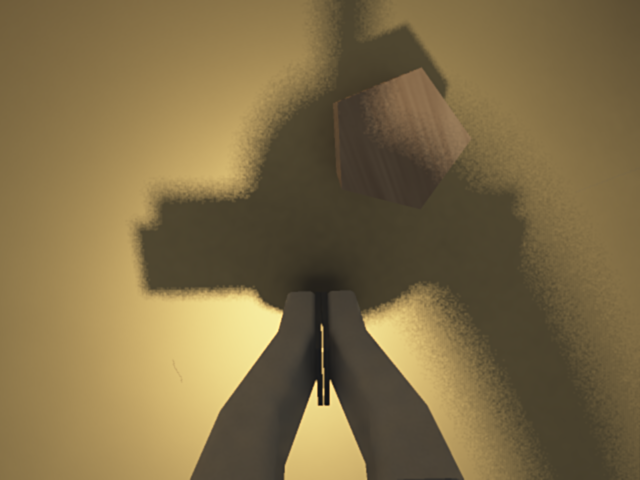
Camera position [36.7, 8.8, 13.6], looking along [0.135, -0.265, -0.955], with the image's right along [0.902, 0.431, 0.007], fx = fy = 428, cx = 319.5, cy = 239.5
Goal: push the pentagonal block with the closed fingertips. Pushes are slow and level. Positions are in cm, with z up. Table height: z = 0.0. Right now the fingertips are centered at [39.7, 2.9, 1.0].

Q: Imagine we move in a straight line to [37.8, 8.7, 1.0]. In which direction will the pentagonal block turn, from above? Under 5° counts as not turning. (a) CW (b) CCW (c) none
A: a
